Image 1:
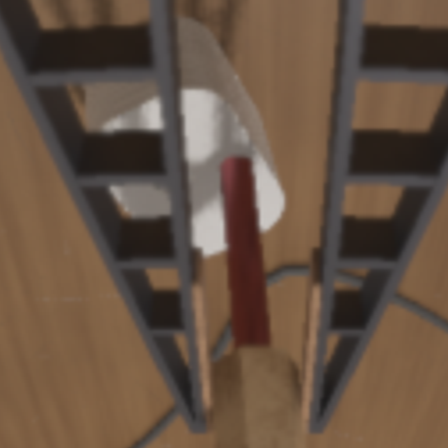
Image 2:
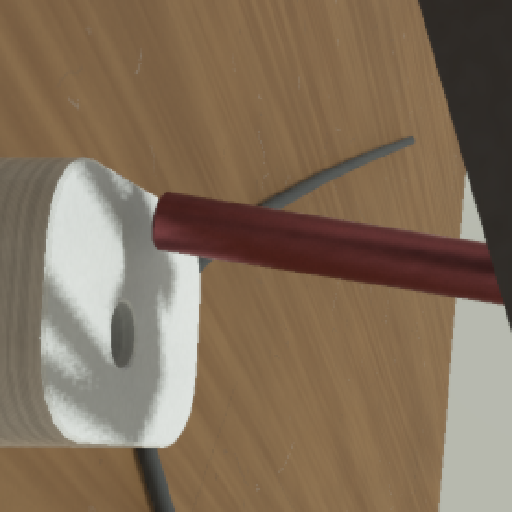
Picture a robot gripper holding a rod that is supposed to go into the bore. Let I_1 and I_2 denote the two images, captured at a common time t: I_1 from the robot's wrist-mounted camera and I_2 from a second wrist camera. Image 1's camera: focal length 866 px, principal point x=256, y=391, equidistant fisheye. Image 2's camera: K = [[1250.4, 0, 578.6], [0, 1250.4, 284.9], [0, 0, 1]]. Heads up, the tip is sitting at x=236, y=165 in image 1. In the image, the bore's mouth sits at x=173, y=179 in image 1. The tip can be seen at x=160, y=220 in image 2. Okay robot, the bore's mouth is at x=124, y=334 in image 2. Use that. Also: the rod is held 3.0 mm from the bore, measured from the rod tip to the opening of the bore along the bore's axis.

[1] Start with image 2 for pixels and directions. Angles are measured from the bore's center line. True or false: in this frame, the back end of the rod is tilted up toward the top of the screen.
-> False
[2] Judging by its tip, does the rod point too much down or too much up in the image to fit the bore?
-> up
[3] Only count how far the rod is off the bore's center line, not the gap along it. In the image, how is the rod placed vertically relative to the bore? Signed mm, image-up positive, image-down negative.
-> +12.5 mm
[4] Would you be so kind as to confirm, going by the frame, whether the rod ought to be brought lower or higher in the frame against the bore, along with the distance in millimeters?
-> Lower, 12.5 mm
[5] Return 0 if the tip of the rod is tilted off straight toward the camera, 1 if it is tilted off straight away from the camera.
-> 0
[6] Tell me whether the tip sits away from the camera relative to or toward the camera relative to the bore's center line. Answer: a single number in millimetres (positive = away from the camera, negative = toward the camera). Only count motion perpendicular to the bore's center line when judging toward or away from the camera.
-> 2.7
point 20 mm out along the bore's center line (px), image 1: x=185, y=255
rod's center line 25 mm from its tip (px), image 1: x=246, y=277
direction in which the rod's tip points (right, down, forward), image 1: [-0.08, -0.91, 0.41]
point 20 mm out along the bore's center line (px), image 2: x=307, y=334
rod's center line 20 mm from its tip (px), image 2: x=340, y=249
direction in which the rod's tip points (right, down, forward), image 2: [-0.99, -0.16, -0.05]
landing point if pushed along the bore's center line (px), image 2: x=133, y=220
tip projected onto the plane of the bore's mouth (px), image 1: x=234, y=154
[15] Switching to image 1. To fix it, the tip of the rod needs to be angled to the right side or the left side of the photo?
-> It needs to be angled to the left side.
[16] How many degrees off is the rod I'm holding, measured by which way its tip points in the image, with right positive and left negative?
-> 6.3°
